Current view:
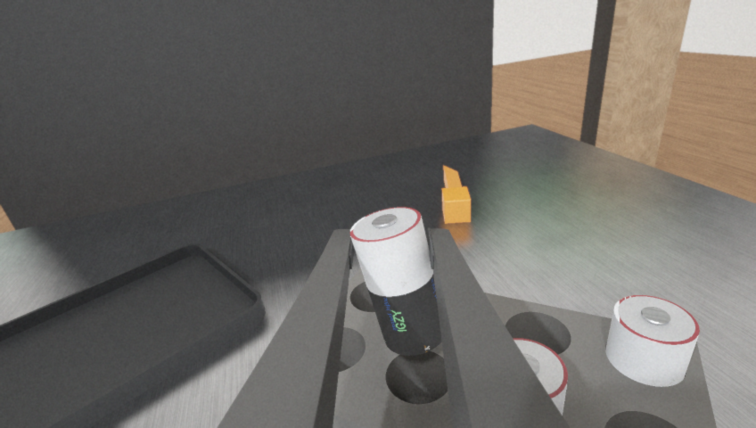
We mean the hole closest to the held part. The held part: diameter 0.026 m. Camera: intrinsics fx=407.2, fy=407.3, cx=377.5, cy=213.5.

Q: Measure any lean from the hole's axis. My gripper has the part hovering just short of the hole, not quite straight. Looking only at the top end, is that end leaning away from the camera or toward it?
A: Away from the camera.
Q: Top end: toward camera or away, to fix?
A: toward
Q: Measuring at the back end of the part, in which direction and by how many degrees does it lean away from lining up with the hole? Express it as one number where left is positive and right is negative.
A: +9°
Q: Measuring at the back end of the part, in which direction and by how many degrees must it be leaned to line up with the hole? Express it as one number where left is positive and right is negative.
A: -9°
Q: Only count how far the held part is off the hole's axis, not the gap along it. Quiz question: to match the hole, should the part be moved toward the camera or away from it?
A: Toward it
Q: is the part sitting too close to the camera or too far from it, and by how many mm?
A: too far from the camera, 9.9 mm
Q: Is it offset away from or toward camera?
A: Away
